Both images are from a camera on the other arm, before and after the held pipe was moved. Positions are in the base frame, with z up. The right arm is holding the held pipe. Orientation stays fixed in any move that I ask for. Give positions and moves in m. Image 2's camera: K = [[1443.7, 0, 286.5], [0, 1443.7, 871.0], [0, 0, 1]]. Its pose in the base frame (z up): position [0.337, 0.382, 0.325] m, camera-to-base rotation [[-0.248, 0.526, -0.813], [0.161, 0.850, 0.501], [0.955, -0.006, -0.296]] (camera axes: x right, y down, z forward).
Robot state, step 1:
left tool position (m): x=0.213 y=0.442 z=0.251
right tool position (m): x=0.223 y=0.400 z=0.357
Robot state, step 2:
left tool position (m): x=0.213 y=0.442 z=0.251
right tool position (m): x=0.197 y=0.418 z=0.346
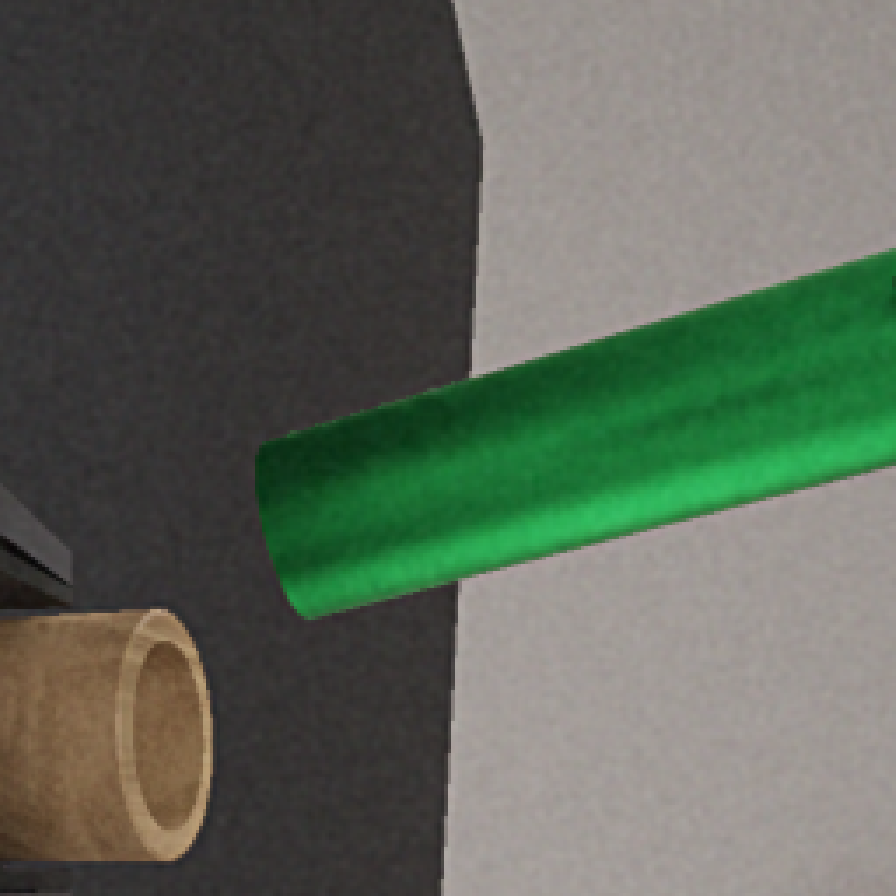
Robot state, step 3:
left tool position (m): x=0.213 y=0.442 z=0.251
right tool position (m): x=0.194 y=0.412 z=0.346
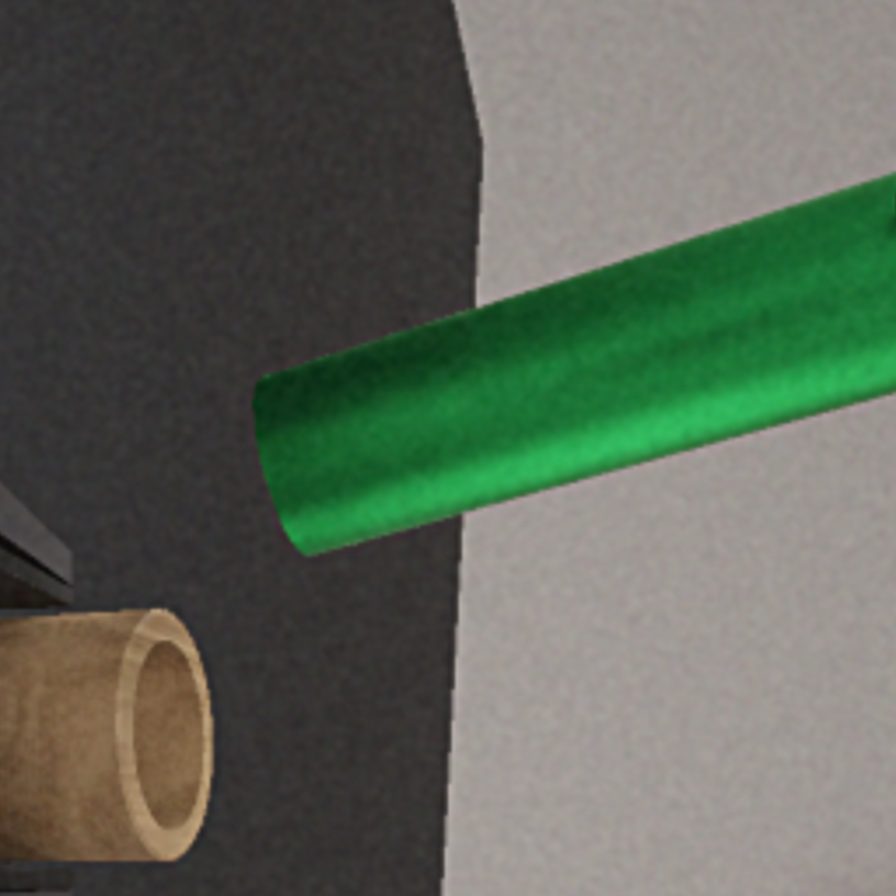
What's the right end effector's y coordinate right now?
0.412 m

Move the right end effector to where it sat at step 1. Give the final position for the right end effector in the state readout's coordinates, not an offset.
x=0.223 y=0.400 z=0.357

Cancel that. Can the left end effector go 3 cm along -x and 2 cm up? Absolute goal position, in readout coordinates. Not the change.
x=0.183 y=0.442 z=0.271
